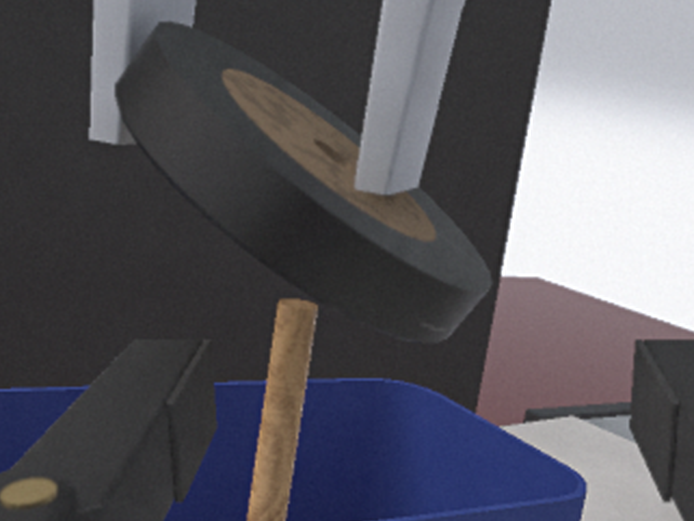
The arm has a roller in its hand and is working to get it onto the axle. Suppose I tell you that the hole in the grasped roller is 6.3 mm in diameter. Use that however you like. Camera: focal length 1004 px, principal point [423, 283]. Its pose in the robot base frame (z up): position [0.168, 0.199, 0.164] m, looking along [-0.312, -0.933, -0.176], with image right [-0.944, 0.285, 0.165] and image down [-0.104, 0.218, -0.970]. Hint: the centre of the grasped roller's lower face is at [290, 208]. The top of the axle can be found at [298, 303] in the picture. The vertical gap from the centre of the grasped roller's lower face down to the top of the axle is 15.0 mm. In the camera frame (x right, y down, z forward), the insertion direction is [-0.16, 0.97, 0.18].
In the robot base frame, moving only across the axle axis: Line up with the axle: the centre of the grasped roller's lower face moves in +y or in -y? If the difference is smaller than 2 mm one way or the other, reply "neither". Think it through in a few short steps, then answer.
Move right ≈ 2.9 mm, along [-0.98, 0.19, 0.00]
Move away from the camera ≈ 11.7 mm, along [-0.19, -0.98, 0.00]
y: 2.9 × 0.19 + 11.7 × -0.98 = -10.9 mm
=> -y

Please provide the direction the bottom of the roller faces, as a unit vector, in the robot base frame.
[0.44, -0.23, -0.87]

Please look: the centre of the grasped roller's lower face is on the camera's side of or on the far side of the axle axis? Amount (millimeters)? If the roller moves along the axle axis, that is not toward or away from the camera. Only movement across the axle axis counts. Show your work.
Bottom at [290, 208], axle at [298, 303]
Gap along the axis ≈ 15.0 mm
Pushed straight on, it lands at [274, 319]
Its miss has a component of 18.8 px towards the camera
Scale that way ≈ 1.61 px/mm
Offset = 18.8 / 1.61 = 11.7 mm
=> camera's side, 11.7 mm

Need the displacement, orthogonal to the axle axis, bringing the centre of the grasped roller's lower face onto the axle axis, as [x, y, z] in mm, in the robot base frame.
[-5.1, -10.9, 0.0]

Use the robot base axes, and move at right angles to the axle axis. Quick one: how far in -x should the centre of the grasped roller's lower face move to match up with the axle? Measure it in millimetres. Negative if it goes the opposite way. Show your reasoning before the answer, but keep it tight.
Move right ≈ 2.9 mm, along [-0.98, 0.19, 0.00]
Move away from the camera ≈ 11.7 mm, along [-0.19, -0.98, 0.00]
x: 2.9 × -0.98 + 11.7 × -0.19 = -5.1 mm
=> +5.1

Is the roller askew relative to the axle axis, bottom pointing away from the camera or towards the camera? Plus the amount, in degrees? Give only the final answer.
away, 9°

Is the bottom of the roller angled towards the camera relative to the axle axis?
no

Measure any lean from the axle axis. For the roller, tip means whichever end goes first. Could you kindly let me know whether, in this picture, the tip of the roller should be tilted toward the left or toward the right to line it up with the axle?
The tip should be tilted toward the right.

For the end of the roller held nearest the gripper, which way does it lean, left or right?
right

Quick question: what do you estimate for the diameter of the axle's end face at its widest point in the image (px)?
39 px

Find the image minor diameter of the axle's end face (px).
8 px

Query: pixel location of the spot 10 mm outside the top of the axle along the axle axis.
[308, 236]

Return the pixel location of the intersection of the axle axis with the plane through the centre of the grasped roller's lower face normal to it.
[313, 202]

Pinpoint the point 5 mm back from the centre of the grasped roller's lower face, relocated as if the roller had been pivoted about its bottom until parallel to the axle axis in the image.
[296, 170]

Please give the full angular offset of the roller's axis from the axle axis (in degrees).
30°
